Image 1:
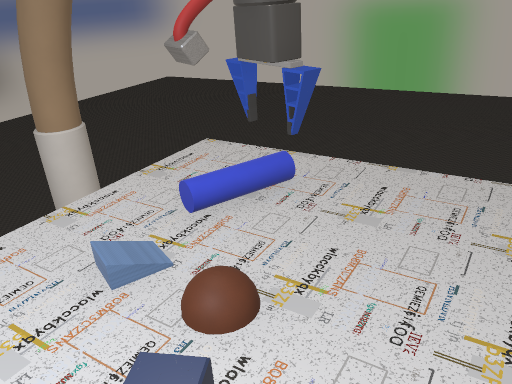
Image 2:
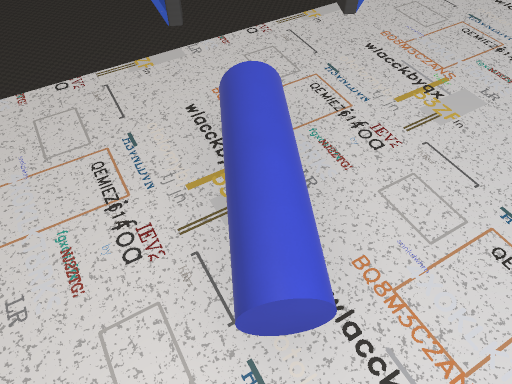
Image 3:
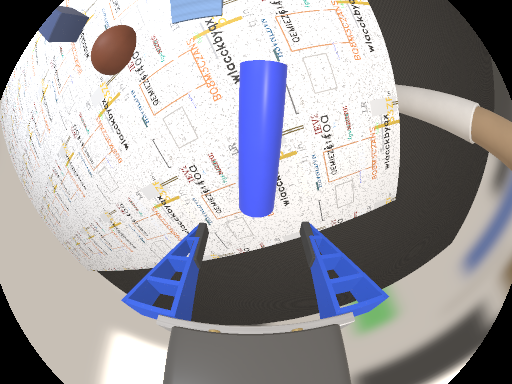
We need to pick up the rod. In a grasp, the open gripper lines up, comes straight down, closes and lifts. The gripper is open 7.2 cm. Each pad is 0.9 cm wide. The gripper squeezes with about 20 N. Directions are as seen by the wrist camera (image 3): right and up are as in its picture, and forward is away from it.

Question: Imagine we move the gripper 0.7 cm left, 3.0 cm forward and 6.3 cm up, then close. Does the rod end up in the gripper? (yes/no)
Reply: yes

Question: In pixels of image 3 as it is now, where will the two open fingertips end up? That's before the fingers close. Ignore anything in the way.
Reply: (209, 155) and (284, 154)

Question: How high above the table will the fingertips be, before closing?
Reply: 1.7 cm
